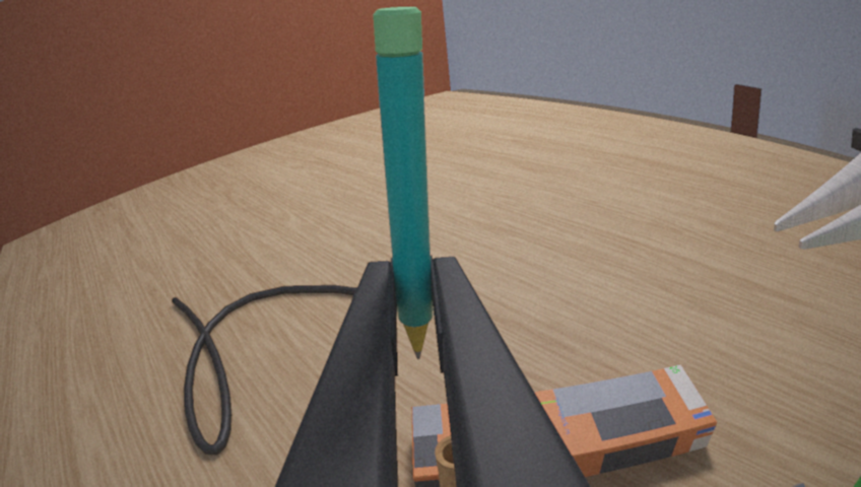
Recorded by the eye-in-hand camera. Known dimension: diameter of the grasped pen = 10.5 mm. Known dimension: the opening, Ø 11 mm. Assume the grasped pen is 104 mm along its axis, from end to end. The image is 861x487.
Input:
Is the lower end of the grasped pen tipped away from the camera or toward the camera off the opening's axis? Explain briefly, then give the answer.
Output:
If it were straight, the grasped pen would be seen about 49° from end-on
It's seen about 44° from end-on
Its back end leans 49 - 44 = 5° toward the camera, so its lower end points away from the camera
So: Away
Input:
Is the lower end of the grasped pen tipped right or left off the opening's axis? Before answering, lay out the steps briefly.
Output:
Lower end at [418, 358]
50 mm back along its center line: [409, 222]
If it were straight, that would be at [397, 215]
The difference has a component of 11.2 px right
At about 3.81 px/mm, that's 11.2 / 3.81 = 2.9 mm
Its back end leans asin(2.9 / 50) = 3° that way, so its lower end points left
So: Left
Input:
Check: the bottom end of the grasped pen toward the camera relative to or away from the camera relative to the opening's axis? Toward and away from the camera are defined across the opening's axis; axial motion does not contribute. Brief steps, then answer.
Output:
Lower end at [418, 358], opening at [456, 450]
Gap along the axis ≈ 40.9 mm
Pushed straight in, it lands at [431, 438]
Its miss has a component of 15.3 px away from the camera
Scale that way ≈ 2.06 px/mm
Offset = 15.3 / 2.06 = 7.4 mm
So: Away
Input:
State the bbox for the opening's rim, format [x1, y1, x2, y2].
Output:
[441, 439, 471, 462]
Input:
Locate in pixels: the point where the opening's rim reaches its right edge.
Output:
[471, 448]
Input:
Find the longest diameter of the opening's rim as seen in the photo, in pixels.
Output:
30 px
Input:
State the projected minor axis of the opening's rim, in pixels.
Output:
23 px
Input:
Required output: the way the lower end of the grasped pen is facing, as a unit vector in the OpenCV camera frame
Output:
[0.03, 0.85, 0.53]
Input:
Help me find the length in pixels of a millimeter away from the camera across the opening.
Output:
2.1
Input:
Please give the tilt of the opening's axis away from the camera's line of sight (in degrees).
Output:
38°
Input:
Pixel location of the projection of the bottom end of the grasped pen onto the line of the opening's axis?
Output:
[448, 370]
